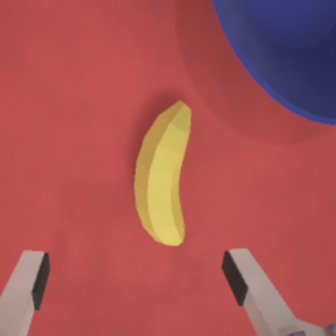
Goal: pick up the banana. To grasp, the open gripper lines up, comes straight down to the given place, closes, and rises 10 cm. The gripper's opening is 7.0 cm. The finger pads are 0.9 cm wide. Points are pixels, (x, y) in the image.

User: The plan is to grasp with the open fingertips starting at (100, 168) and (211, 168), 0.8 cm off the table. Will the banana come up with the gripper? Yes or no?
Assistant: Yes
